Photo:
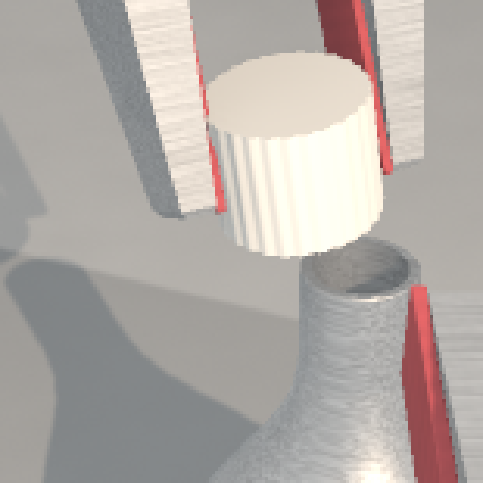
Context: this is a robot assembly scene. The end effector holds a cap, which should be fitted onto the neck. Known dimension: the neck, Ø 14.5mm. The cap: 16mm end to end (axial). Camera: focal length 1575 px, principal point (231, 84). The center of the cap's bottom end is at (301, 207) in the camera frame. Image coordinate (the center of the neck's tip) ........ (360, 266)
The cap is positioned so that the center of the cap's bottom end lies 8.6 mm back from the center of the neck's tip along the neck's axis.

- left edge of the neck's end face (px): (300, 264)
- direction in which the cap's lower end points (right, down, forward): [0.14, 0.87, 0.48]
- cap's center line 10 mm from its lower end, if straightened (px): (302, 131)
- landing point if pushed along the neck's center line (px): (299, 270)
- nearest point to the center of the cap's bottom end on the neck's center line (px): (362, 204)

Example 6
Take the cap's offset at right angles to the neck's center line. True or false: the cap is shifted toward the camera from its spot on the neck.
True

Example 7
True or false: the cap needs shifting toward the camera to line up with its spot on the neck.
False

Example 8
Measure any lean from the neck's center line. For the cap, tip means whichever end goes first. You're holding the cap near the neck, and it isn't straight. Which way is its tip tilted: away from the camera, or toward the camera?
away

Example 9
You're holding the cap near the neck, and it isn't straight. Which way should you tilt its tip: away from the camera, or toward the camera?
toward

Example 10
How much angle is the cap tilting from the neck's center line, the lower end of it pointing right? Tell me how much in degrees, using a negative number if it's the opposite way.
7

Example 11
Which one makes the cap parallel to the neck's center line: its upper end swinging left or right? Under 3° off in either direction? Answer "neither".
right

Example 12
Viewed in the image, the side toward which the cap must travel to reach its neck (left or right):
Right

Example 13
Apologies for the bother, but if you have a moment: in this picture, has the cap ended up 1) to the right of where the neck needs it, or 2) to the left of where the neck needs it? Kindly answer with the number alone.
2
